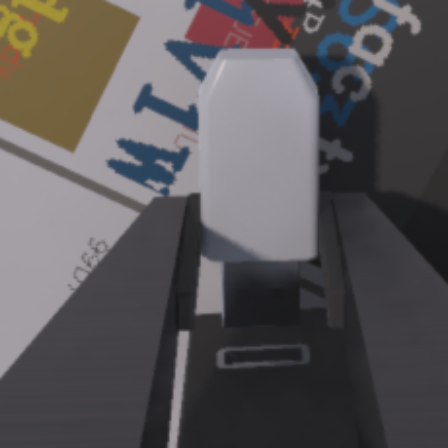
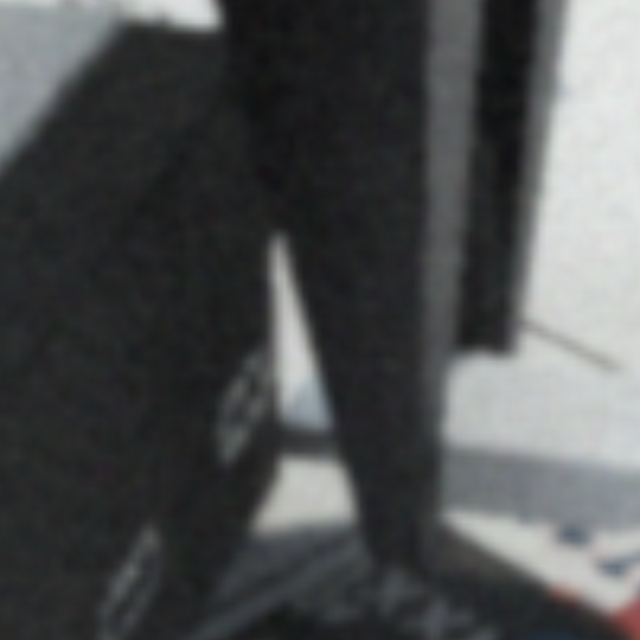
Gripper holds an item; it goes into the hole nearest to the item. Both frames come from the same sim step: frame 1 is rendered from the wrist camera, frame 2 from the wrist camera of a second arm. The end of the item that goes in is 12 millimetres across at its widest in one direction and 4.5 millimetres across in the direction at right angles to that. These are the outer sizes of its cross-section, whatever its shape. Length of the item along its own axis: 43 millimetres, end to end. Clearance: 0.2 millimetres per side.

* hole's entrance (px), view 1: (263, 356)
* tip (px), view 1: (261, 320)
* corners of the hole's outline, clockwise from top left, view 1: (224, 351), (302, 347), (303, 361), (223, 365)
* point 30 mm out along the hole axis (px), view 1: (254, 172)
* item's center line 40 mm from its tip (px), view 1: (257, 74)
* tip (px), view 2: (297, 411)
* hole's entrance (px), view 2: (244, 402)
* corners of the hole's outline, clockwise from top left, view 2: (262, 353), (264, 390), (226, 452), (224, 414)
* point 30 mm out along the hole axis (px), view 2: (520, 444)
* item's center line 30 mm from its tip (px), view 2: (574, 446)
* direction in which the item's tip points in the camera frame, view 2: [-0.91, -0.16, 0.38]
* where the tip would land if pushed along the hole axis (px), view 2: (244, 403)
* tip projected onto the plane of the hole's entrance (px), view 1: (263, 356)
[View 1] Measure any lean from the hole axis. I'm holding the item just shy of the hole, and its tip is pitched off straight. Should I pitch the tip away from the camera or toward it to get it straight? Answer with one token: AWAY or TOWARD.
TOWARD
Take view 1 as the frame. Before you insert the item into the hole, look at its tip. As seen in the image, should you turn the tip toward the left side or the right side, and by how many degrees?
The right side, 1.9 degrees
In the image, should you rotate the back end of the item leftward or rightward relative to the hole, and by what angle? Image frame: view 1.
Leftward, 1.9°
